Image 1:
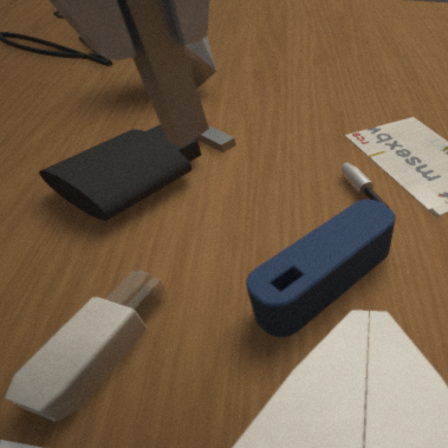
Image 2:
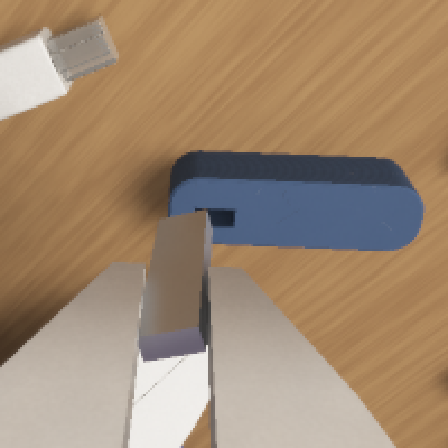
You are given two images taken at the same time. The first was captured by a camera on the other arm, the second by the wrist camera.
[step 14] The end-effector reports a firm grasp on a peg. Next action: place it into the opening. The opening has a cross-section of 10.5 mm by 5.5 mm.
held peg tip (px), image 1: [189, 135]
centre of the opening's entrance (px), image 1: [287, 278]
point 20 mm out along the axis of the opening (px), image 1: [281, 234]
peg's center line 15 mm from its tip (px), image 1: [166, 71]
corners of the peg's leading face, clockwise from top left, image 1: [168, 142], [194, 124], [209, 128], [183, 147]
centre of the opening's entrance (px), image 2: [214, 218]
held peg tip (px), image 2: [185, 224]
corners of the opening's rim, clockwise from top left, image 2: [195, 208], [234, 210], [233, 228], [194, 226]
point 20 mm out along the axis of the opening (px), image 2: [216, 256]
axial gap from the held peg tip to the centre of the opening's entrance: 44.8 mm
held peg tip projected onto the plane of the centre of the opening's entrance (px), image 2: [187, 141]
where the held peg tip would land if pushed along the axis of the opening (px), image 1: [227, 257]
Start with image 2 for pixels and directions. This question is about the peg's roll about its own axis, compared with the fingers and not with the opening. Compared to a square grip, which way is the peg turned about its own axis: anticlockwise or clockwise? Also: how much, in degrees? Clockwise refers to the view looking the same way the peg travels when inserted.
17° anticlockwise
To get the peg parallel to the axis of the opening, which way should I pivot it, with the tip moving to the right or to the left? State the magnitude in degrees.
3° left
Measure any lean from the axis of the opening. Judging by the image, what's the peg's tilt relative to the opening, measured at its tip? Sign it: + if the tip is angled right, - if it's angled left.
3°
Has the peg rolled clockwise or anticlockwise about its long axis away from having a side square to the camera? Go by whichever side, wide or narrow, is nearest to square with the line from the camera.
anticlockwise
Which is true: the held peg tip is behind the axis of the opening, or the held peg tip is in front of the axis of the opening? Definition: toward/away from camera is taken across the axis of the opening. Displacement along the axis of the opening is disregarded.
in front
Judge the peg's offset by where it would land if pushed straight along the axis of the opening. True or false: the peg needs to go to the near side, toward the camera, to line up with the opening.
False
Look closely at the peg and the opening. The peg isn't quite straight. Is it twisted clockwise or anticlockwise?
anticlockwise
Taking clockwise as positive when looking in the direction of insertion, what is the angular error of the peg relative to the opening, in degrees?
-17°
